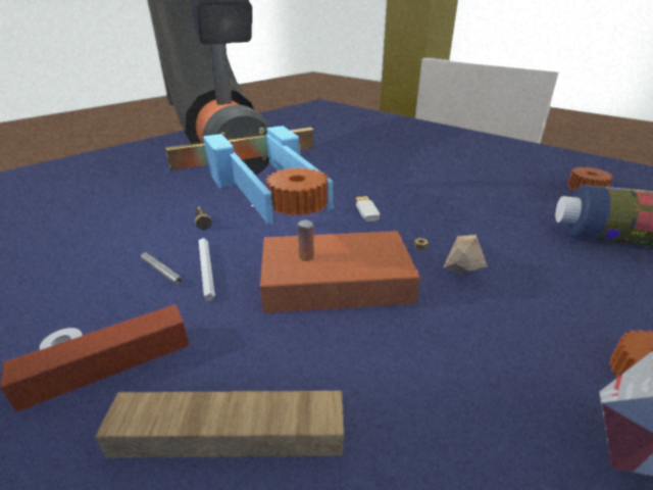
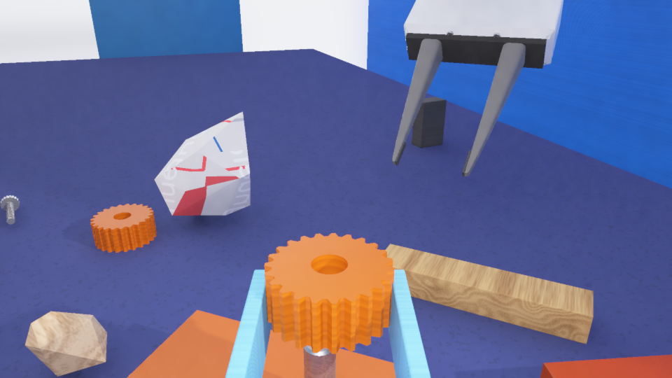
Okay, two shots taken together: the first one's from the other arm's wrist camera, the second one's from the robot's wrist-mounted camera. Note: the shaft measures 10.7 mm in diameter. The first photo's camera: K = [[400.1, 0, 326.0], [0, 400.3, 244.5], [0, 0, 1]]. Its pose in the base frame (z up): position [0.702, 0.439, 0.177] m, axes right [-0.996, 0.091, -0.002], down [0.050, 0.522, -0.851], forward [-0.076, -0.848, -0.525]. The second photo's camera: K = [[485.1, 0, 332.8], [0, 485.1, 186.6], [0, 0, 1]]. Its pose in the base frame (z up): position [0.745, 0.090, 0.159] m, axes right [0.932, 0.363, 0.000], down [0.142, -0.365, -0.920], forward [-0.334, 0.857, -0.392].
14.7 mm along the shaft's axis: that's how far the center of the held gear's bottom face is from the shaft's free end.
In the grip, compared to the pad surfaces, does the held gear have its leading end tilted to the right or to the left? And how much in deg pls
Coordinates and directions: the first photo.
0°
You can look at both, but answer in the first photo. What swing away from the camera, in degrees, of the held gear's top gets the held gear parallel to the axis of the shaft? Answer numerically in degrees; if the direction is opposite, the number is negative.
0
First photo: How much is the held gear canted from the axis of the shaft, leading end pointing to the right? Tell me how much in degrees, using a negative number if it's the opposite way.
0
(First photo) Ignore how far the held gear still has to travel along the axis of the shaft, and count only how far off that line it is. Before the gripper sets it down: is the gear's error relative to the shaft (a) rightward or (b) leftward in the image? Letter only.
b
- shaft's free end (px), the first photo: (305,223)
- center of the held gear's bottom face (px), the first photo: (298,202)
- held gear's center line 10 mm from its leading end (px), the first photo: (297,188)
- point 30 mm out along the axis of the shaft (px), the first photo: (303,180)
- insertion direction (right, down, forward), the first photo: [0.00, 0.85, 0.52]
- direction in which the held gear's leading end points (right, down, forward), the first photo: [0.00, 0.85, 0.52]
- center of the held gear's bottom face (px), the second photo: (329,310)
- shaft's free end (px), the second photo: (319,342)
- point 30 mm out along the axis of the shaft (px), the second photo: (318,263)
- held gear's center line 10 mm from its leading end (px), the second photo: (329,282)
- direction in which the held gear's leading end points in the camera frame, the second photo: [0.00, 0.92, 0.39]
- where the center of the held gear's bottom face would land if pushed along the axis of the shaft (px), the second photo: (329,347)
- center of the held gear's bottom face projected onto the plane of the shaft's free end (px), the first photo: (299,222)
